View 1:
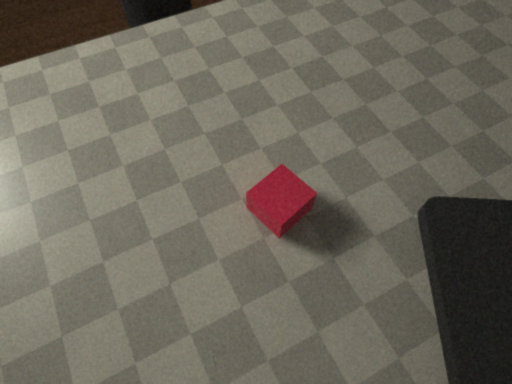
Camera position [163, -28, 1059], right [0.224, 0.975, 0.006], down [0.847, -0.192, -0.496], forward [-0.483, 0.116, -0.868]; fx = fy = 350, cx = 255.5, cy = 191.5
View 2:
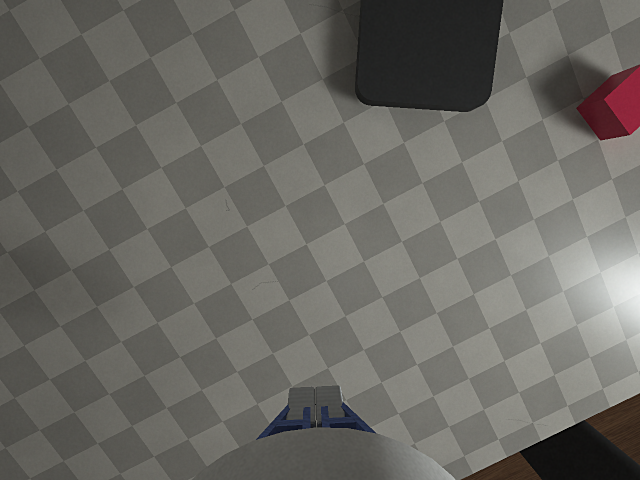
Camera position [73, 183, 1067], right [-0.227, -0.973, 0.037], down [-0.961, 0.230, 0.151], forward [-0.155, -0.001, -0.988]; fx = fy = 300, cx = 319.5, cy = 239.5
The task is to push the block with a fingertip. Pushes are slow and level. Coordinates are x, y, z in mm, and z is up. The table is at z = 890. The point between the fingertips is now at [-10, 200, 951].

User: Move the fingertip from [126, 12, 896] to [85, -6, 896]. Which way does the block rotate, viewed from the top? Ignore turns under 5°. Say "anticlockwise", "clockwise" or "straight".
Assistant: clockwise
